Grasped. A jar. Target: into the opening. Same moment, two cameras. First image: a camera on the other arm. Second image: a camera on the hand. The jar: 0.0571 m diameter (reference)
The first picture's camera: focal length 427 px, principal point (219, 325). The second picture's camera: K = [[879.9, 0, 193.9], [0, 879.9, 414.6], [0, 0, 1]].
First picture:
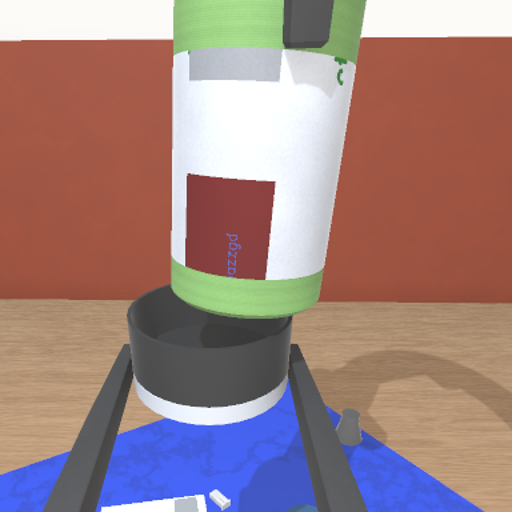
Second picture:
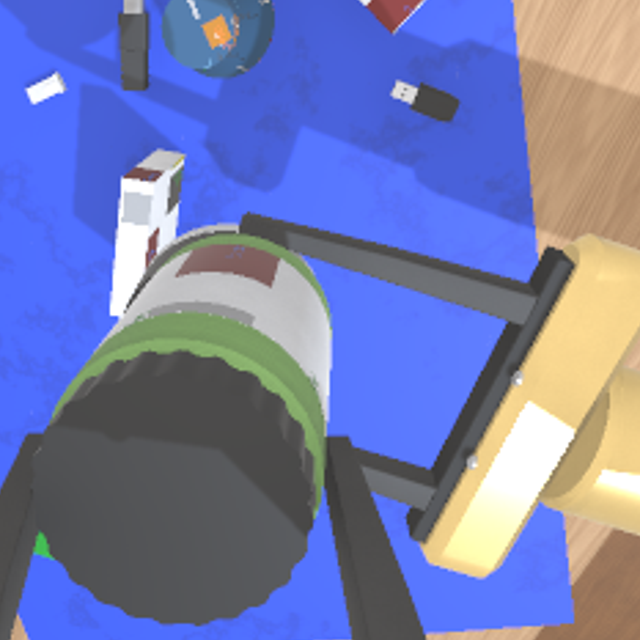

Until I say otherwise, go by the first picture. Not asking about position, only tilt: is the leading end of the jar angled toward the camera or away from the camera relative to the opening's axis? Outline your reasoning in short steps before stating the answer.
If it were straight, the jar would be seen about 67° from end-on
It's seen about 71° from end-on
Its tail end leans 71 - 67 = 4° away from the camera, so its leading end points toward the camera
=> Toward

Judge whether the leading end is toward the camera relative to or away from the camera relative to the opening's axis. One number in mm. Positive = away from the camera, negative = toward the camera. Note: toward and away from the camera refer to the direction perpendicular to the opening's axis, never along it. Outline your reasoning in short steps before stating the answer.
The first picture: leading end at (244, 291), opening at (210, 308)
The second picture: leading end at (235, 328), opening at (219, 355)
Let g be the gap along the axis, d the offset away from the first picture's camera, and s the offset to the right in the first picture
s ≈ 13.6 mm
In the first picture it looks 6.5 mm out along the axis: 0.91 g + 0.42 d - 0.02 s = 6.5
In the second picture it looks 2.5 mm across the axis (right is positive): -0.99 d + 0.11 s = 2.5
Solving: g = 7.9 mm, d = -1.0 mm
=> -1.0

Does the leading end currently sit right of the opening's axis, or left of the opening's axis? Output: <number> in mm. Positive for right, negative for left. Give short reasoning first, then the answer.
Leading end at (244, 291), opening at (210, 308)
Gap along the axis ≈ 8.0 mm
Pushed straight in, it lands at (244, 310)
Its miss has a component of 33.9 px right
Scale that way ≈ 2.49 px/mm
Offset = 33.9 / 2.49 = 13.6 mm
=> 13.6

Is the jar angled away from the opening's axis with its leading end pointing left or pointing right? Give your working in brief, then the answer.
Leading end at (244, 291)
50 mm back along its center line: (255, 154)
If it were straight, that would be at (248, 155)
The difference has a component of 7.8 px right
At about 2.94 px/mm, that's 7.8 / 2.94 = 2.7 mm
Its tail end leans asin(2.7 / 50) = 3° that way, so its leading end points left
=> Left
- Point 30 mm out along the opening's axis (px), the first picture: (209, 235)
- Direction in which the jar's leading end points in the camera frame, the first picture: [-0.05, 0.91, 0.41]
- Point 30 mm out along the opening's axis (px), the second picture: (209, 398)
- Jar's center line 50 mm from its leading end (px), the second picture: (211, 391)
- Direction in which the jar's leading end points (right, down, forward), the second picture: [0.16, -0.40, 0.90]
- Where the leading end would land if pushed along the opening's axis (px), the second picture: (237, 318)

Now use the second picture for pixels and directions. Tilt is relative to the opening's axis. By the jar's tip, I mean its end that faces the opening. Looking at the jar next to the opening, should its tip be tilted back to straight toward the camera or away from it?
Its tip should be tilted back toward the camera.

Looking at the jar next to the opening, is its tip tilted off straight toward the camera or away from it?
Its tip is tilted off away from the camera.

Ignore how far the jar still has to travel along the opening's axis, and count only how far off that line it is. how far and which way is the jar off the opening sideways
2.7 mm right

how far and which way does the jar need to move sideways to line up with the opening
2.7 mm left
